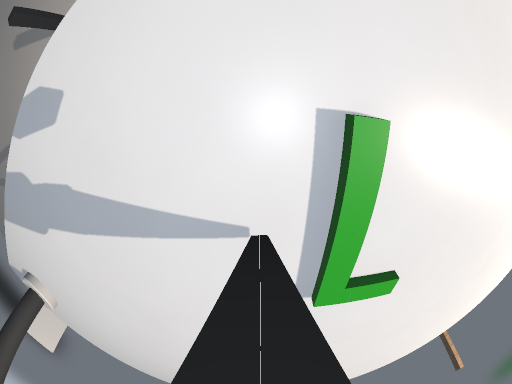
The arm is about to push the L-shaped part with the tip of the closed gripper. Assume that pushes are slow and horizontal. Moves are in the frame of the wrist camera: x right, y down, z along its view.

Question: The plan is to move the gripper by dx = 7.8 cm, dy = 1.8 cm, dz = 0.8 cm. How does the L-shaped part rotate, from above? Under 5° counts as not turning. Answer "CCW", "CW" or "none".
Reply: none

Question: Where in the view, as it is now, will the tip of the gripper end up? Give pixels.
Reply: (368, 256)

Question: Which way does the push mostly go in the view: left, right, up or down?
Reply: right

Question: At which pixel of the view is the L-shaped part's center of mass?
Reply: (354, 253)

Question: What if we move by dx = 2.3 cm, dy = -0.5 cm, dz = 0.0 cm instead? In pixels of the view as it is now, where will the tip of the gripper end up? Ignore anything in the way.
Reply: (298, 230)

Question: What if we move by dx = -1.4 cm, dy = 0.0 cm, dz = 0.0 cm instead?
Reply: (235, 239)
